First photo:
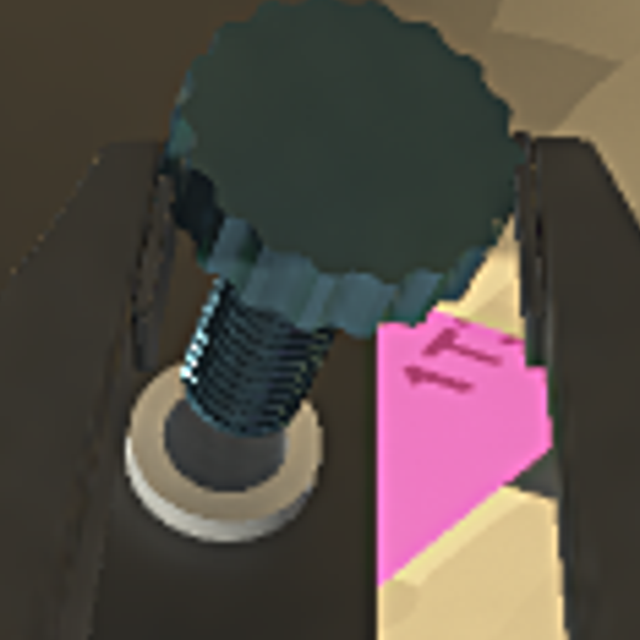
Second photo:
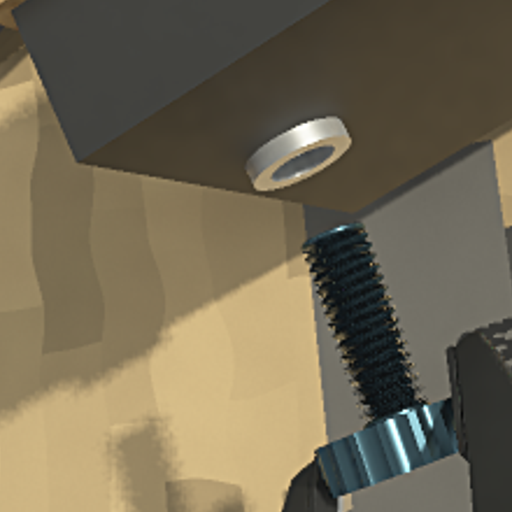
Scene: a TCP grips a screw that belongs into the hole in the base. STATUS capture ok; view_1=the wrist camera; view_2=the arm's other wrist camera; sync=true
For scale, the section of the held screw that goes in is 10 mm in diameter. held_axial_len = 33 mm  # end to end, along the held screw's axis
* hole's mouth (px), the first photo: (225, 437)
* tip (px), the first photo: (241, 385)
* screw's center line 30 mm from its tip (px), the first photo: (342, 161)
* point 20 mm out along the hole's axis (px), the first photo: (253, 301)
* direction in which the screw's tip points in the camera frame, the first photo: [-0.24, 0.53, 0.81]
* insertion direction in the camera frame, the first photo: [-0.12, 0.55, 0.83]
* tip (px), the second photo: (332, 234)
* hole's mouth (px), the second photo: (303, 163)
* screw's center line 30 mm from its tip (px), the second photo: (406, 443)
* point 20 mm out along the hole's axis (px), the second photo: (364, 285)
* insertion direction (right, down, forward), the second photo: [-0.45, -0.84, 0.30]
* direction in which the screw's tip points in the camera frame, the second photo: [-0.34, -0.90, 0.27]
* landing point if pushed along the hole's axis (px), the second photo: (296, 161)
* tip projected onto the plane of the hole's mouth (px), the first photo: (225, 464)
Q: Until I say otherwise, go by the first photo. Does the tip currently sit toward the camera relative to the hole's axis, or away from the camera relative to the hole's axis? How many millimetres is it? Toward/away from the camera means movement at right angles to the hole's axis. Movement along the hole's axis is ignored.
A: toward, 2.4 mm
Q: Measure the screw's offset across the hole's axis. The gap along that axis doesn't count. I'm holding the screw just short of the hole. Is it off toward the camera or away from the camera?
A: It's off toward the camera.
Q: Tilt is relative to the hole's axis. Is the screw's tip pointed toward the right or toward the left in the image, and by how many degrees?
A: Toward the left, 7°
